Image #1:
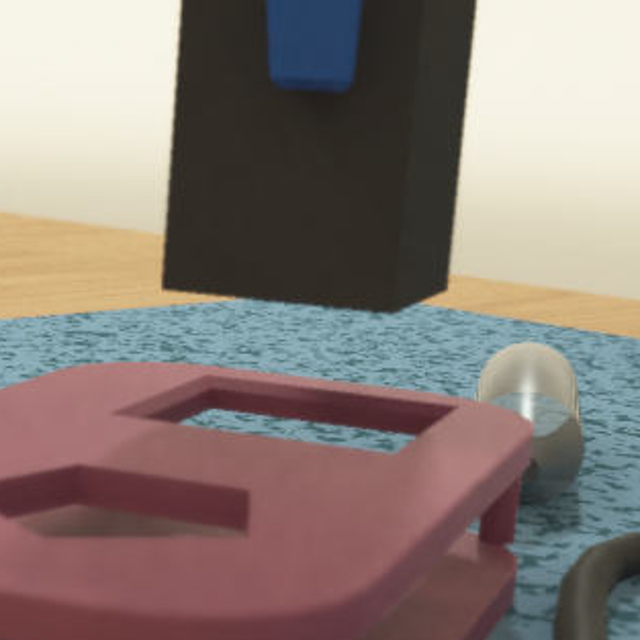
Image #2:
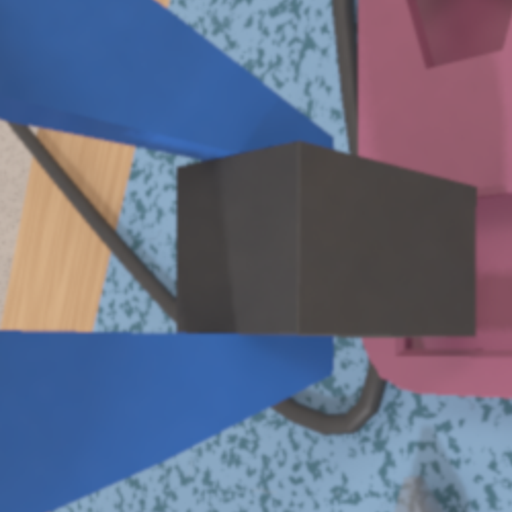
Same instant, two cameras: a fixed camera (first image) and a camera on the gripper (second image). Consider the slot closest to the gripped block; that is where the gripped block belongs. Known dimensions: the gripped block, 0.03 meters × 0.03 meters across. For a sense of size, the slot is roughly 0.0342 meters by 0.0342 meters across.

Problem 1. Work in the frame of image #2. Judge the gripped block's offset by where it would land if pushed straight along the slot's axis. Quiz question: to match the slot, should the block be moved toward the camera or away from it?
Toward it
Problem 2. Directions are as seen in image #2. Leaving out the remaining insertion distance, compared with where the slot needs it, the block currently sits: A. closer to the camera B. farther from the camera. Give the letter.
B
